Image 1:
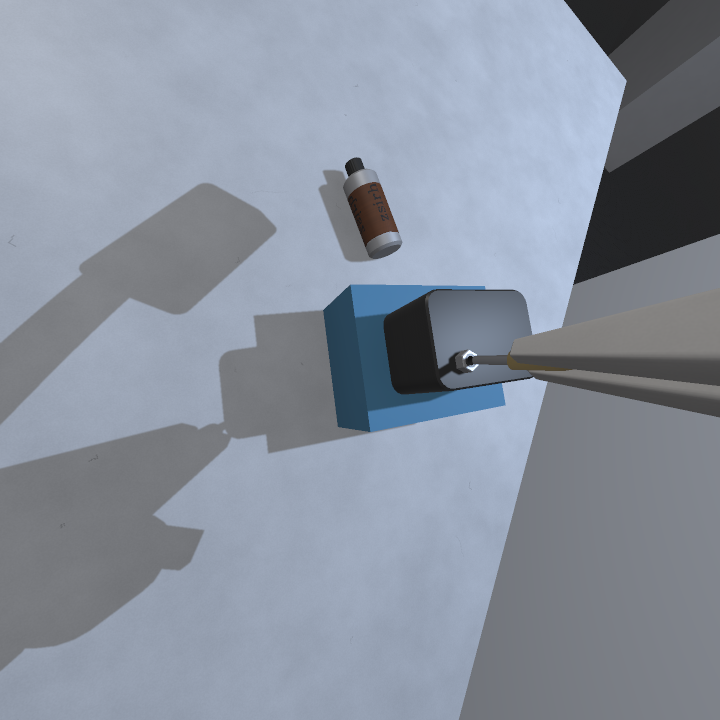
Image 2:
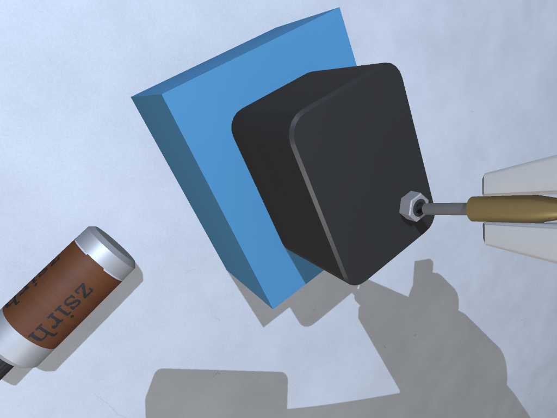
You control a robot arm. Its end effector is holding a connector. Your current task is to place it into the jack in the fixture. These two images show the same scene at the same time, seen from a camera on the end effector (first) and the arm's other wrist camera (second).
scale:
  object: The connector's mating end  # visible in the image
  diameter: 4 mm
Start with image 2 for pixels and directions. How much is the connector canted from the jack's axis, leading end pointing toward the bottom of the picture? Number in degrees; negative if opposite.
12
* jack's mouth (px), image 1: x=470, y=360
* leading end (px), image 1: x=474, y=360
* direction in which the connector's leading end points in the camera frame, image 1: [-0.55, 0.00, 0.83]
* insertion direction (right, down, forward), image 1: [-0.40, 0.14, 0.91]
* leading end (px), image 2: x=424, y=209
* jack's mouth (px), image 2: x=419, y=207
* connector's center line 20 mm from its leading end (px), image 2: x=479, y=209
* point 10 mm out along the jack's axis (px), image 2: x=443, y=214
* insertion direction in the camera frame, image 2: [-0.50, -0.21, 0.84]
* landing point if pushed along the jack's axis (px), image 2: x=419, y=207
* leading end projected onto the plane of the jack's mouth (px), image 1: x=470, y=360
